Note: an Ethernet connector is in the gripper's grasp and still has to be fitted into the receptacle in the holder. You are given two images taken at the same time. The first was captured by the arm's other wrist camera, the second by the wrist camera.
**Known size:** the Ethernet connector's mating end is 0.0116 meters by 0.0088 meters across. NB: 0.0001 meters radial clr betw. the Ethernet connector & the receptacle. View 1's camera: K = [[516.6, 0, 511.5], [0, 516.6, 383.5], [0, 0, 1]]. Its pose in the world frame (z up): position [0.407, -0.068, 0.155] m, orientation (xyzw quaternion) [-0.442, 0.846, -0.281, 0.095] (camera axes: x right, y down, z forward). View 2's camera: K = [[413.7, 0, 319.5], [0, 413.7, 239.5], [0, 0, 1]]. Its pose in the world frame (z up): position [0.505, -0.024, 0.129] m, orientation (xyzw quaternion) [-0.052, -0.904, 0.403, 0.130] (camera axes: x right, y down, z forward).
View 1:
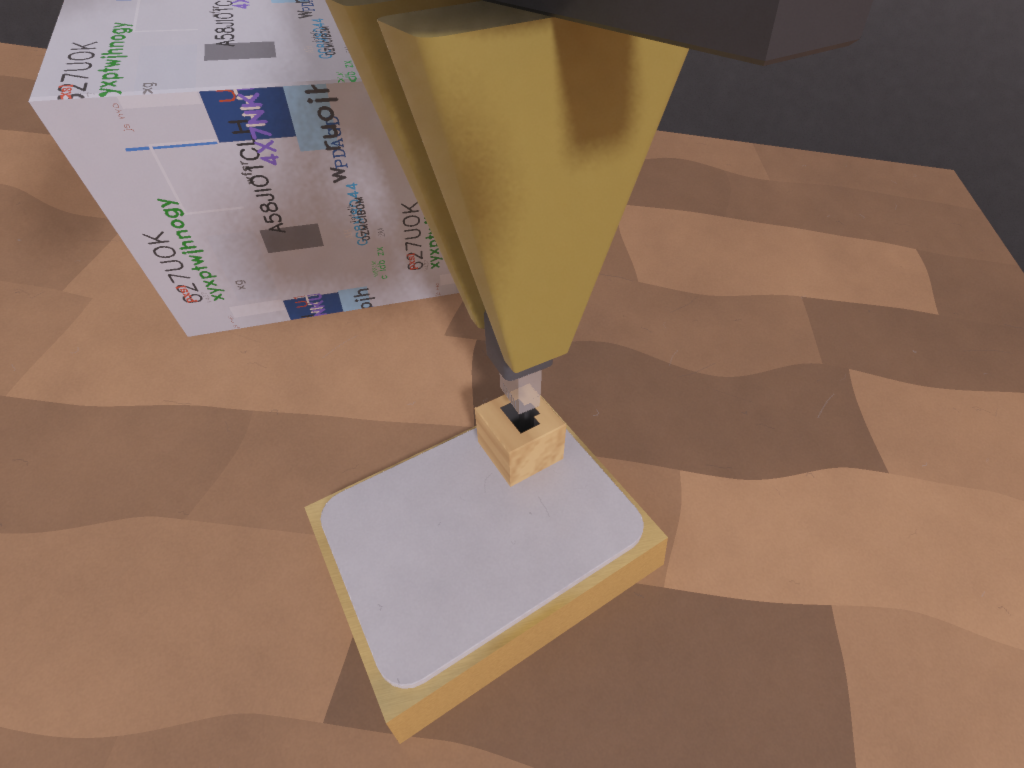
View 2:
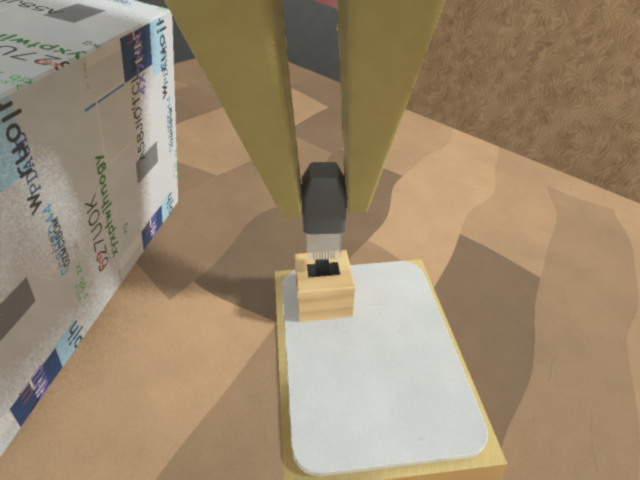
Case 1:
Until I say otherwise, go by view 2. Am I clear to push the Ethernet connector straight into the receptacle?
No. Turn the Ethernet connector 4° anticlockwise, as seen from its back end. Then push it straight in.
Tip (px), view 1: x=519, y=397
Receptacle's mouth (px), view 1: x=519, y=415
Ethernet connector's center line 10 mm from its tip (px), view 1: x=519, y=372
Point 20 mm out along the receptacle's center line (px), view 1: x=519, y=367
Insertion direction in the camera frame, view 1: [0.02, 0.69, 0.72]
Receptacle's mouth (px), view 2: x=323, y=269
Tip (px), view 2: x=323, y=253
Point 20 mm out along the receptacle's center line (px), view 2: x=323, y=228
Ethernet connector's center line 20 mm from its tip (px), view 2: x=323, y=208
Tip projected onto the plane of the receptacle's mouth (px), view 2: x=323, y=269
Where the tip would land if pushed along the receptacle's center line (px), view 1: x=519, y=415
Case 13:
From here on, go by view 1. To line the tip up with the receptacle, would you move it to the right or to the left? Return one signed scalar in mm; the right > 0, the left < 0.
0.0
